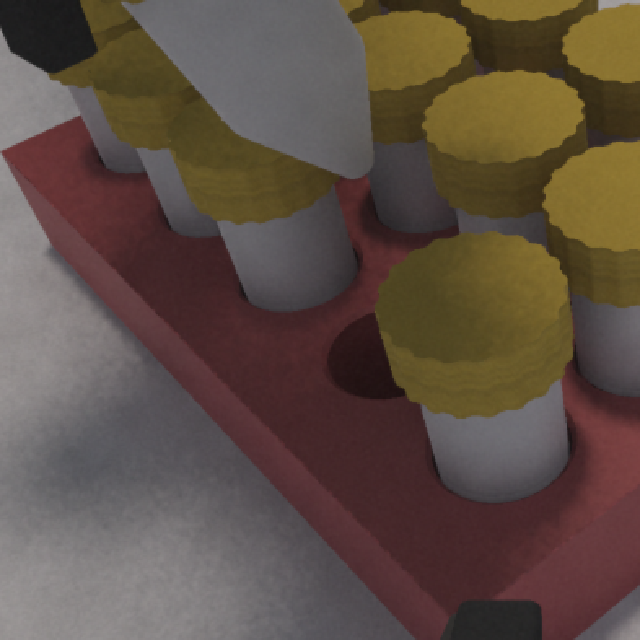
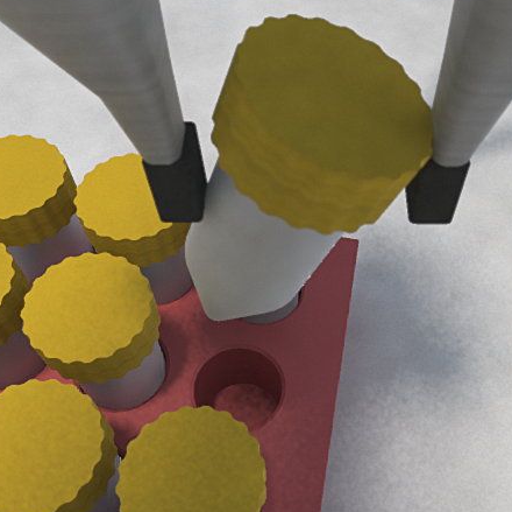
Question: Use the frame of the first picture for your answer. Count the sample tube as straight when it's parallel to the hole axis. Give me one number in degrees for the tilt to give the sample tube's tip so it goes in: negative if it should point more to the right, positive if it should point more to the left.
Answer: +16°
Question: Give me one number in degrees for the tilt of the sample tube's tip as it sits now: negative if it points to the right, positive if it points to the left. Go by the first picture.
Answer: -16°
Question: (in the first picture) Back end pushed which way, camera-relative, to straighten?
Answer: Away from the camera.
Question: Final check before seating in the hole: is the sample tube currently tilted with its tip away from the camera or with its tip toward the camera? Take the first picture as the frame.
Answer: It is tilted with its tip 11° away from the camera.
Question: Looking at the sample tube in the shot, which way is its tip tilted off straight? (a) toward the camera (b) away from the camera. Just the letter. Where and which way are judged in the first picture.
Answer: b
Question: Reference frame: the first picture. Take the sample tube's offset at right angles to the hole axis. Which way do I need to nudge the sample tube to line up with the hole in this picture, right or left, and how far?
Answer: Left, 3.1 mm
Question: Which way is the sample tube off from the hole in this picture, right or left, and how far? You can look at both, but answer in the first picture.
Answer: Right, 3.1 mm
